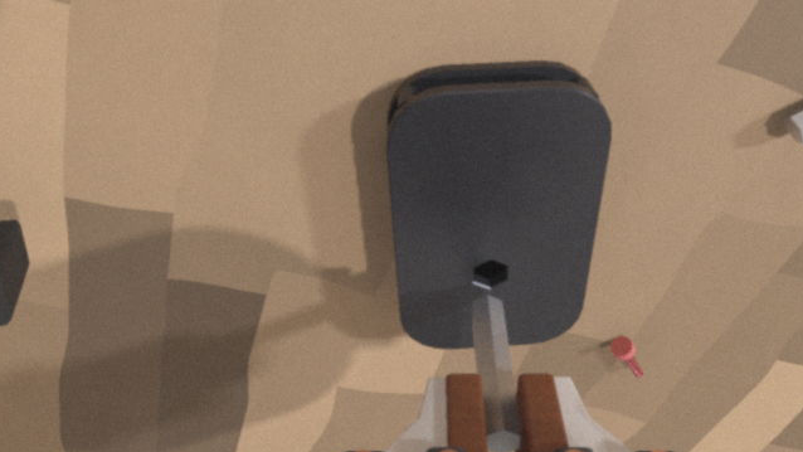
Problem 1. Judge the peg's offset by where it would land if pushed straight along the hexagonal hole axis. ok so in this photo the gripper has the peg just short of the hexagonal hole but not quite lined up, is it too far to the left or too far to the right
too far to the left
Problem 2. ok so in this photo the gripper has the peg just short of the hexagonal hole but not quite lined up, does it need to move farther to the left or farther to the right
farther to the right
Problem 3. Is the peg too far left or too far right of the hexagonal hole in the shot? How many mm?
Left, 2.5 mm
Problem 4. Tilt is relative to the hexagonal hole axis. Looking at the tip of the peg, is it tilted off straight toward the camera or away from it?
Away
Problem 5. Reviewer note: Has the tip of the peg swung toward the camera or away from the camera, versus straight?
The tip has swung 3° away from the camera.
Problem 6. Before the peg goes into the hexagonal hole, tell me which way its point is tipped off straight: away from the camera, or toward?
Away
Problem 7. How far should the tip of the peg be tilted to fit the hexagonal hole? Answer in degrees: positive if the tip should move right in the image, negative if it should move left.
-3°
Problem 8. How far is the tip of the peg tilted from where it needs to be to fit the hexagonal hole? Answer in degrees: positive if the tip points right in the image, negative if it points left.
+3°
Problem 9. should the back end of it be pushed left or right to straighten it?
right
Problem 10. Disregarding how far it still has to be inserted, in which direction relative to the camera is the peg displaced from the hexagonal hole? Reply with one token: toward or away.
away
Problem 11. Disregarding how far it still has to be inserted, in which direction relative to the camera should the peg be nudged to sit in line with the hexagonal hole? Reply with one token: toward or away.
toward
